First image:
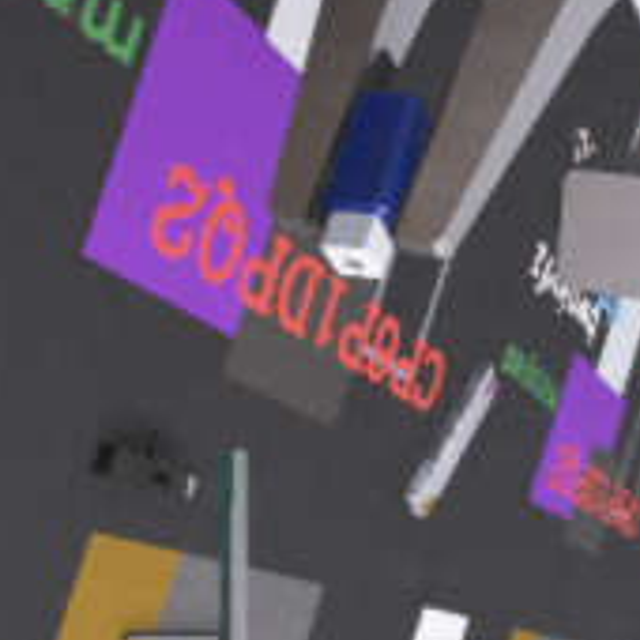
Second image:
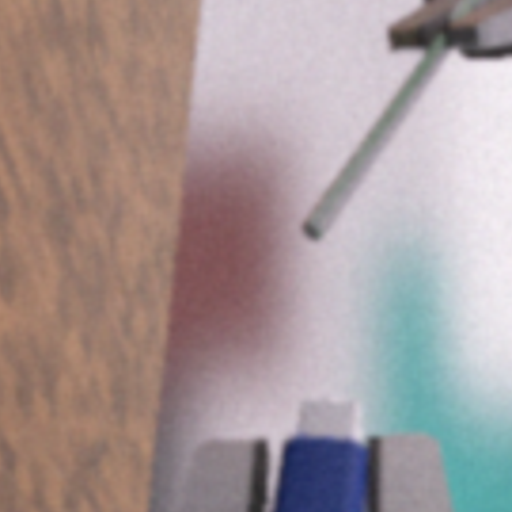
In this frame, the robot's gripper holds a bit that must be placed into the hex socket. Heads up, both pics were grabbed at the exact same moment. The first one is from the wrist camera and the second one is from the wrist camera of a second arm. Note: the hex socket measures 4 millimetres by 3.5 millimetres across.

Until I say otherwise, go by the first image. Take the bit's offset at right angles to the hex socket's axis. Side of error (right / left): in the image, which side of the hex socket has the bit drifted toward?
Left
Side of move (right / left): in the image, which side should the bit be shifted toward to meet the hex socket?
Right
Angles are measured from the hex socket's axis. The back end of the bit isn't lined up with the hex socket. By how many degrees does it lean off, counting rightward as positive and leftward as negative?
+17.0°
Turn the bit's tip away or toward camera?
toward
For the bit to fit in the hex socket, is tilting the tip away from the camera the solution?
No
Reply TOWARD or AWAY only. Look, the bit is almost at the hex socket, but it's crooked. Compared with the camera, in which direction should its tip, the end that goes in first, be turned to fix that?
TOWARD
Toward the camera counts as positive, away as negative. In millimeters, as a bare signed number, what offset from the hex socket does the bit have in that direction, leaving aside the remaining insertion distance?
-2
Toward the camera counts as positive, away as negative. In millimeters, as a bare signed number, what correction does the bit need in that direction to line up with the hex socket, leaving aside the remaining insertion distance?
2
